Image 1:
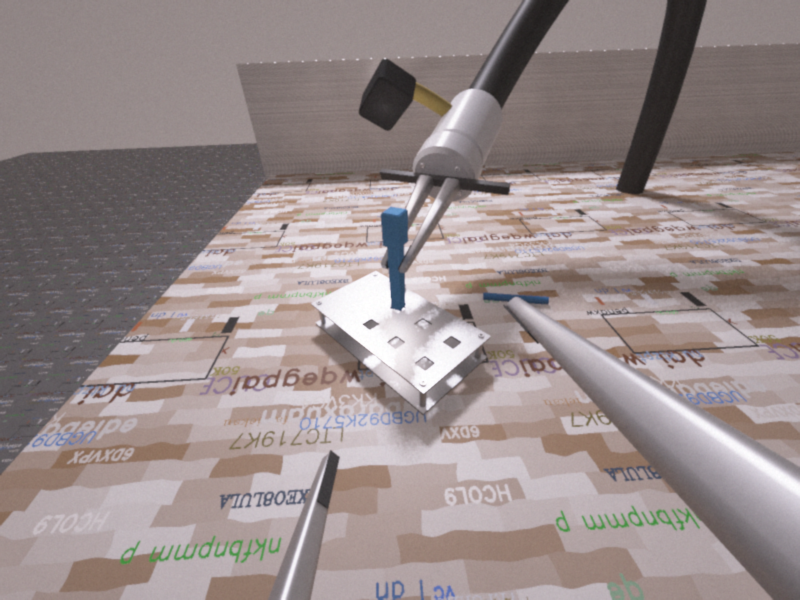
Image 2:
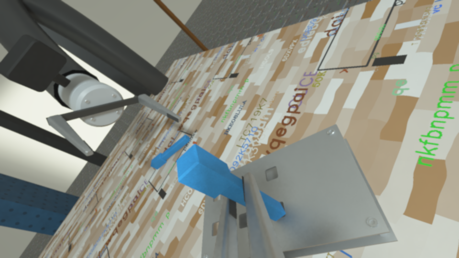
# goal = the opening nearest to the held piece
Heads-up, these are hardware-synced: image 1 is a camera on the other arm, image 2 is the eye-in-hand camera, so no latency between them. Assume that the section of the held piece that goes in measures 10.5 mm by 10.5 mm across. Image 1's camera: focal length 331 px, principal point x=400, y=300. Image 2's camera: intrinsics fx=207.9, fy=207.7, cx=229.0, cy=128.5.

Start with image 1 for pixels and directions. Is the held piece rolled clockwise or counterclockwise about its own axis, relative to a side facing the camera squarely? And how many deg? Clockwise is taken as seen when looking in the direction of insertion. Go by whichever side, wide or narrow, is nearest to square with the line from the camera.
Hard to tell from this view: somewhere between 41° clockwise and 8° clockwise. A closer look or another angle would help.
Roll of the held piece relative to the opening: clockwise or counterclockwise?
Counterclockwise
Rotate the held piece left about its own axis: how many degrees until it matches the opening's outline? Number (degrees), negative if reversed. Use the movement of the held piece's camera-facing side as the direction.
19
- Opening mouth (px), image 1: x=397, y=307
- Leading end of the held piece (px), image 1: x=398, y=307
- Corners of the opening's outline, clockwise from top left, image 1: x=388, y=307, x=397, y=302, x=406, y=307, x=397, y=313
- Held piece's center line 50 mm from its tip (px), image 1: x=396, y=257
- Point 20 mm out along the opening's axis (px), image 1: x=396, y=289
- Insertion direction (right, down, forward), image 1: [0.03, 0.80, 0.59]
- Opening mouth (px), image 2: x=277, y=210
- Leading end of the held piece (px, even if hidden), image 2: x=277, y=211
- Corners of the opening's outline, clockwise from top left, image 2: x=270, y=205, x=282, y=200, x=285, y=216, x=272, y=220
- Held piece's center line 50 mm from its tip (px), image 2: x=235, y=188
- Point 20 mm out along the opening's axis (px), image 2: x=262, y=202
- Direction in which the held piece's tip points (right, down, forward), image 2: [0.65, 0.51, 0.57]
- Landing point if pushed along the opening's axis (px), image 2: x=277, y=211
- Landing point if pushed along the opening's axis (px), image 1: x=398, y=307
